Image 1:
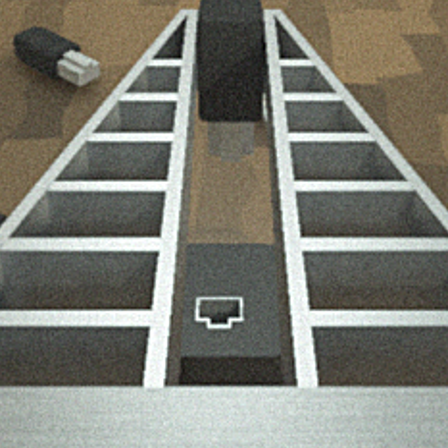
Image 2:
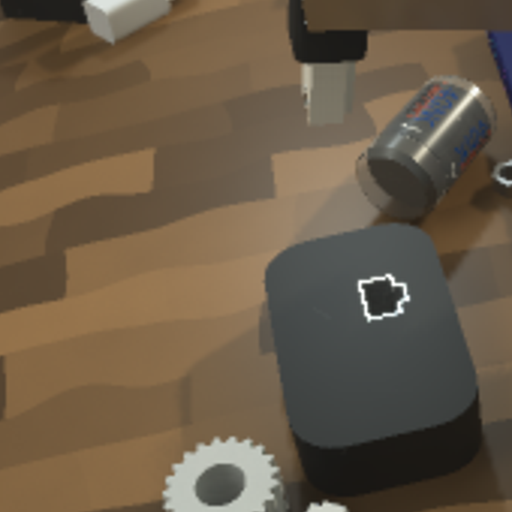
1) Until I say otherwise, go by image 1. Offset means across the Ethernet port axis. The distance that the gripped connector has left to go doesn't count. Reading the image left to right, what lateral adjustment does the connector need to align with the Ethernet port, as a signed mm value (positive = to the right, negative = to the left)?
-3.3 mm
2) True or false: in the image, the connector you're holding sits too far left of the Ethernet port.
False
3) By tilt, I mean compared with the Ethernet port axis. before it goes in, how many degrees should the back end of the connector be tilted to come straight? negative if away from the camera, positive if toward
-10.7°
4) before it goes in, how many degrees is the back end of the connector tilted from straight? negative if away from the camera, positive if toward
+10.7°
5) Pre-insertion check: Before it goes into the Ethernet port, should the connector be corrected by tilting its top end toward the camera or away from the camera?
Its top end should be tilted 10.7° away from the camera.
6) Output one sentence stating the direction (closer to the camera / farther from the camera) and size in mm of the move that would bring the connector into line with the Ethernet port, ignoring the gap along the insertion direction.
Move it 4.7 mm closer to the camera.
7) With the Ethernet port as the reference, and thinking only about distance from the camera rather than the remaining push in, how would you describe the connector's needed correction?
Closer to the camera
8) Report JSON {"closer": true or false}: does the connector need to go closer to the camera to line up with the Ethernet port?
{"closer": true}
